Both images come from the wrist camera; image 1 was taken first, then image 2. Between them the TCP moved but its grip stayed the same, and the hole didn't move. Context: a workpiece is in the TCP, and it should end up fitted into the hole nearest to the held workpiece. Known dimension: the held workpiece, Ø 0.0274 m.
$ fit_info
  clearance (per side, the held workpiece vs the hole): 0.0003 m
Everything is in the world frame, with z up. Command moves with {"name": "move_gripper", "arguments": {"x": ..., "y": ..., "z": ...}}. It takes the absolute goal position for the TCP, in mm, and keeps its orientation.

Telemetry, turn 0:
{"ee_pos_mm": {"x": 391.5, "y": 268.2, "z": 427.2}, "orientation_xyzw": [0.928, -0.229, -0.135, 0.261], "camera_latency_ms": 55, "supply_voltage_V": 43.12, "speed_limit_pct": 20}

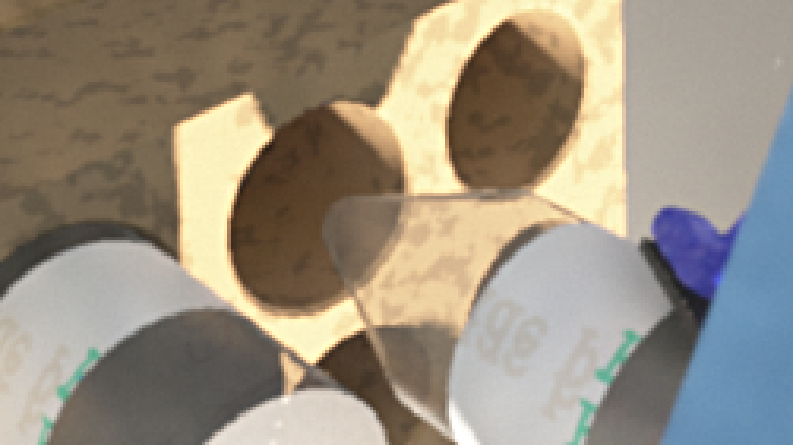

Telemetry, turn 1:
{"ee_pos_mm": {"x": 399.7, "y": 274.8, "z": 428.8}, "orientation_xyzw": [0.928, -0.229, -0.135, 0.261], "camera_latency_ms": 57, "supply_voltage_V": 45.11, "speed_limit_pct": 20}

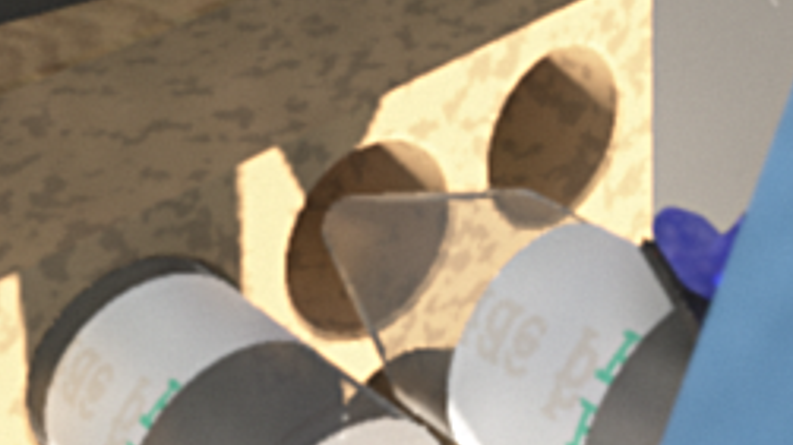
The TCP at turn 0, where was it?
{"x": 391.5, "y": 268.2, "z": 427.2}

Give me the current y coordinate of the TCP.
274.8 mm
